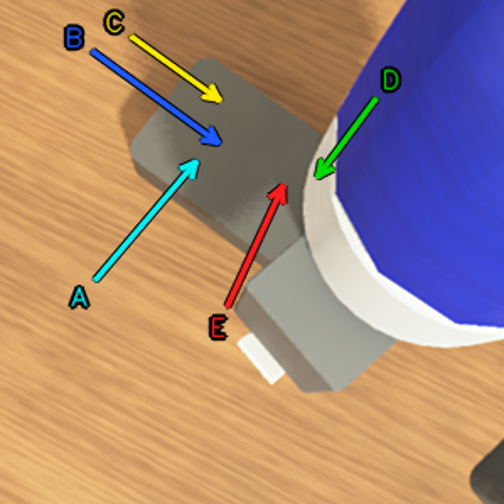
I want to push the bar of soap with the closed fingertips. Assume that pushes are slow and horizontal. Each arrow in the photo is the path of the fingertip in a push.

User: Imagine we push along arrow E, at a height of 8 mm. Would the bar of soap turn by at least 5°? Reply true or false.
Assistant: true

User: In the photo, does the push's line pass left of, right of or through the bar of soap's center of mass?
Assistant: Right of it

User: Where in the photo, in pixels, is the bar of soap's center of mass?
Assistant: (244, 168)

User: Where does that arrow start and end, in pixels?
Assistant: From (227, 305) to (282, 187)
